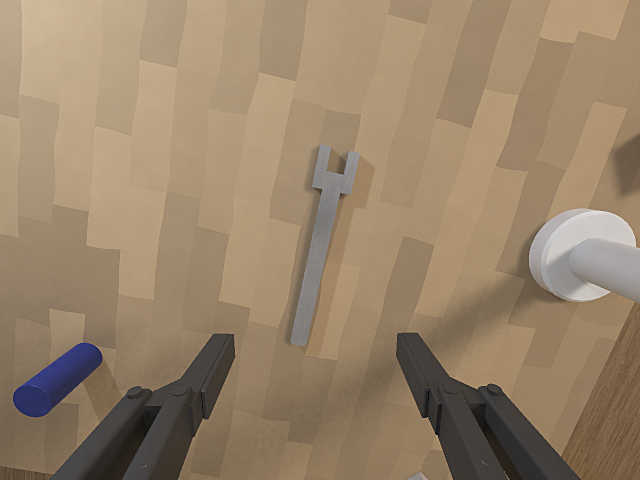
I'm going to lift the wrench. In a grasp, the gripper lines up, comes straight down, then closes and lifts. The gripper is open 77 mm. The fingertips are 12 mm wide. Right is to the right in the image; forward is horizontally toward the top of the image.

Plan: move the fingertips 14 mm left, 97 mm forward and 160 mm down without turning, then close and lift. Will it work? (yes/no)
no

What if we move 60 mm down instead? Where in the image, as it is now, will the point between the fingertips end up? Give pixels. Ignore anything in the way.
(316, 295)

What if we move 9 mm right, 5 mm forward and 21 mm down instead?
(332, 315)

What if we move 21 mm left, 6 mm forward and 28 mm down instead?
(278, 307)

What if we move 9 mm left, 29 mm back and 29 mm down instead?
(300, 361)

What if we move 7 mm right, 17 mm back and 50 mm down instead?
(326, 325)

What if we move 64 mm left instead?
(181, 345)

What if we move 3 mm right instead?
(321, 344)
